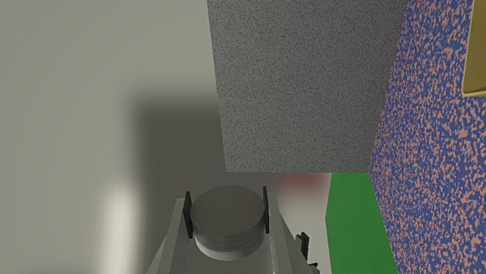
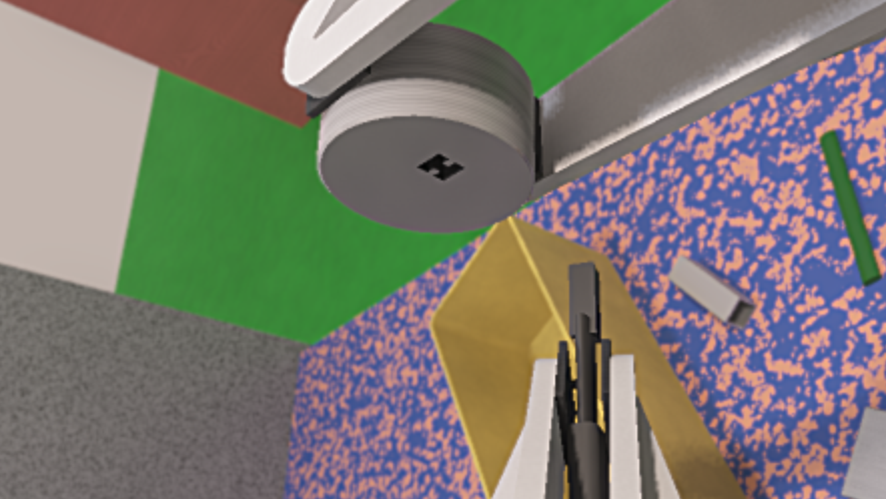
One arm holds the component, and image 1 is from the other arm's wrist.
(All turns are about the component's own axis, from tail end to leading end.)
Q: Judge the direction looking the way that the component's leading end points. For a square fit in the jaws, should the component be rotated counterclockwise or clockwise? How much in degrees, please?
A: Clockwise, 9°
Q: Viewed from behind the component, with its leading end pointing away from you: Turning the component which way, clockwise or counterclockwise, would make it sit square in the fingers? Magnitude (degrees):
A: Clockwise, 9°
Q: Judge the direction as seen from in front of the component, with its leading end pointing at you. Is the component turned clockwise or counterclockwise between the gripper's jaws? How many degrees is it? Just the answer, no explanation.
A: Clockwise, 9°
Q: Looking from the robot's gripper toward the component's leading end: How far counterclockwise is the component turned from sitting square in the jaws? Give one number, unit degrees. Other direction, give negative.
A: 9
